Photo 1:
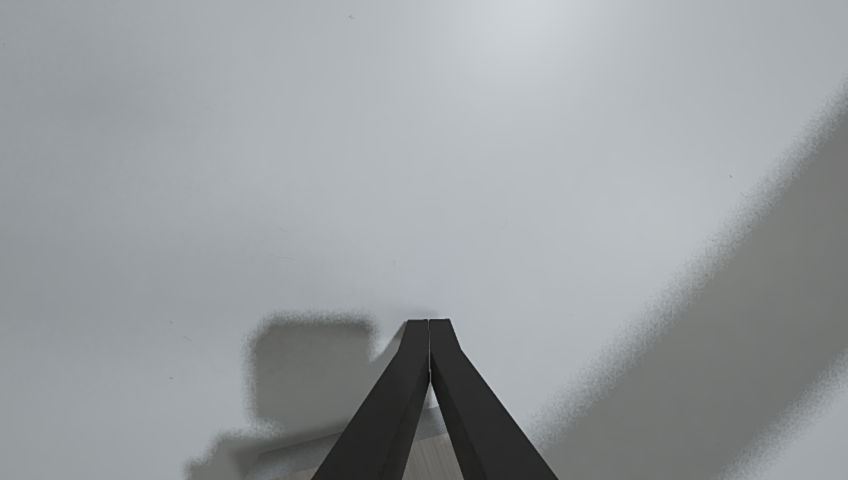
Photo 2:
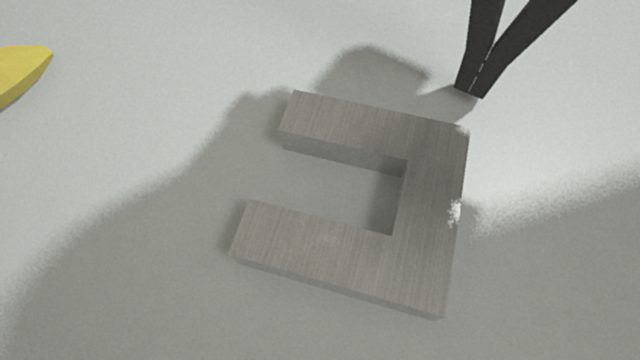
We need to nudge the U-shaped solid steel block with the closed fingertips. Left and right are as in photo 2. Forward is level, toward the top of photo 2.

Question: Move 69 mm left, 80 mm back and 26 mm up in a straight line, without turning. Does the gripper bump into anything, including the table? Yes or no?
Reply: Yes
